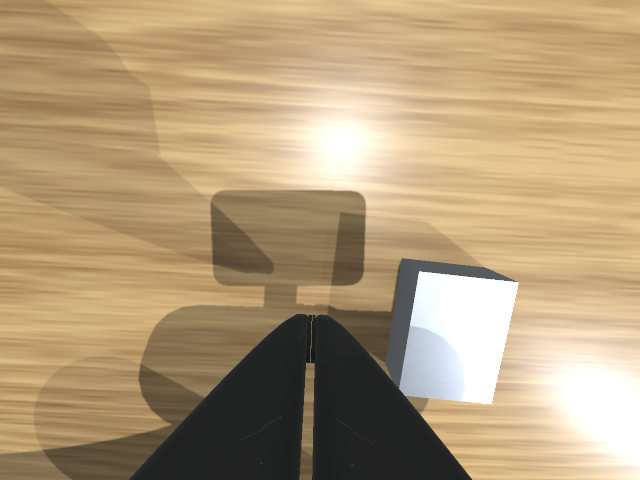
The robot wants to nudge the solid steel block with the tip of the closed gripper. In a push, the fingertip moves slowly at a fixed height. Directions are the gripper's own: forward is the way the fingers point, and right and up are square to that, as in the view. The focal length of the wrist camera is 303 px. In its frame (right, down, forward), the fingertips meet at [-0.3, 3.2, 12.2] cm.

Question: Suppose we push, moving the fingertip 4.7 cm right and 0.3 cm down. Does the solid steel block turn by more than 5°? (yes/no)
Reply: no
